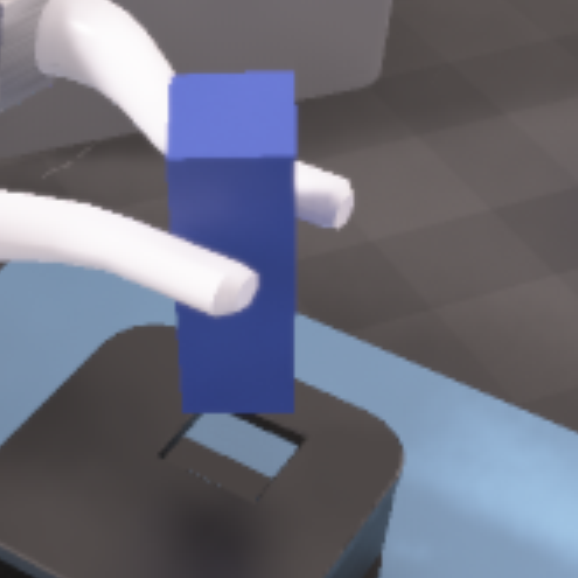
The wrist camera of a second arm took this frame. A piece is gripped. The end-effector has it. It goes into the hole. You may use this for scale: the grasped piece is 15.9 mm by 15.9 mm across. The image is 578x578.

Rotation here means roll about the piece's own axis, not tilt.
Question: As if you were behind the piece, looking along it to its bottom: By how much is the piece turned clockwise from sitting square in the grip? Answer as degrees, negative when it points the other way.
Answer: -30.5

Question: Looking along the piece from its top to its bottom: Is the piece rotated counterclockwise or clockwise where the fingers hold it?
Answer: Counterclockwise

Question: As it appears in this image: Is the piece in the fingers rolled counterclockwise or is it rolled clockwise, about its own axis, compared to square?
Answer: Counterclockwise

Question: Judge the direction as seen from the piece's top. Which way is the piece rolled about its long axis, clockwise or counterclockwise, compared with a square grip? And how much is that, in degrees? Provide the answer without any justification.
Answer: Counterclockwise, 30.5 degrees
